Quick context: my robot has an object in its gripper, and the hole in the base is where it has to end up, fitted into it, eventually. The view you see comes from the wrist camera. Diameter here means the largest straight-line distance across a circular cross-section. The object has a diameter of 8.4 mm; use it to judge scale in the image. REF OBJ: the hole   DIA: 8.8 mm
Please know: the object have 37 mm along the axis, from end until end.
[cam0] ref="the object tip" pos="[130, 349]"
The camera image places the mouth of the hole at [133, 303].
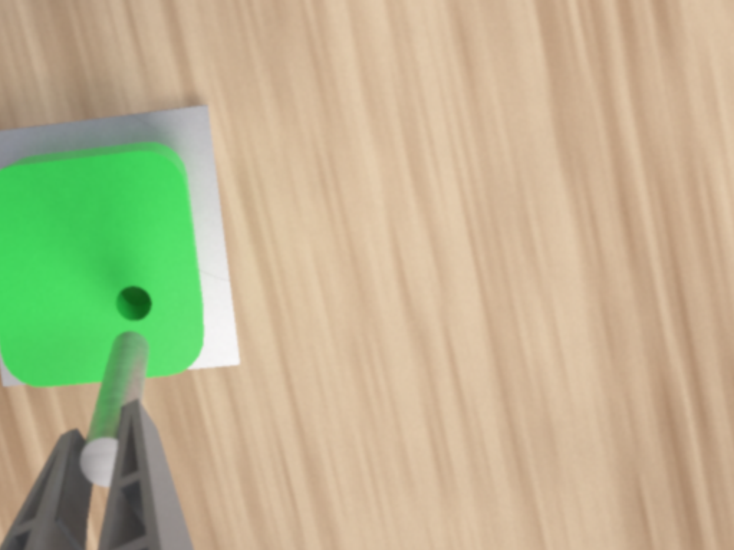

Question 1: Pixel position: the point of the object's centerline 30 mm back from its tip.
[112, 434]
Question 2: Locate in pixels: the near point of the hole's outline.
[138, 286]
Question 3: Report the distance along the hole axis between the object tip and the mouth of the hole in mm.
13.4 mm
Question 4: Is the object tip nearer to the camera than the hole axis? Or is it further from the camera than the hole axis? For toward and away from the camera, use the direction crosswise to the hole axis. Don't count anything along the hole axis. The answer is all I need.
Further
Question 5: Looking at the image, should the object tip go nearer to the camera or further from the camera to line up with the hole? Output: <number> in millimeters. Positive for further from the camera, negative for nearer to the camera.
-4.6
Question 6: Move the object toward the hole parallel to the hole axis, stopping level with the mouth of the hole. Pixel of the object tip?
[136, 323]
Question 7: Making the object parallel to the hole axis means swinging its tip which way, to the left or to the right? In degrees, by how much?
Right, 1°
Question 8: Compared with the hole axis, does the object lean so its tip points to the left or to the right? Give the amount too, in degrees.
Left, 1°
